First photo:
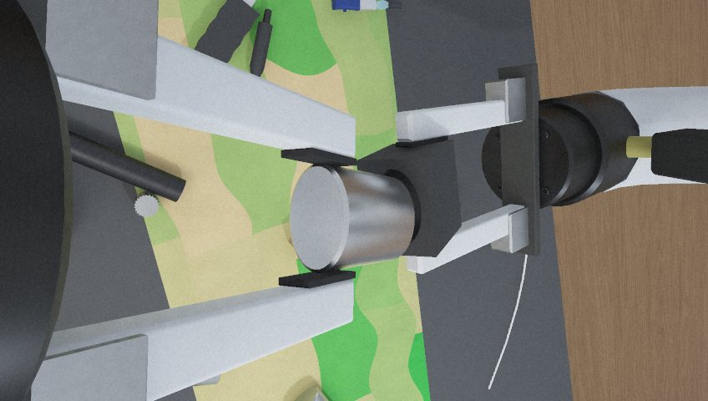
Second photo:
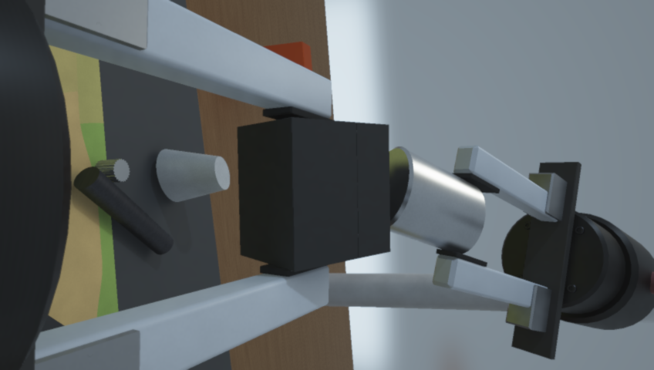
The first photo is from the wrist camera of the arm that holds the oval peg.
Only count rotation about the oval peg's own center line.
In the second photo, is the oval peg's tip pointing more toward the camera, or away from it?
Toward
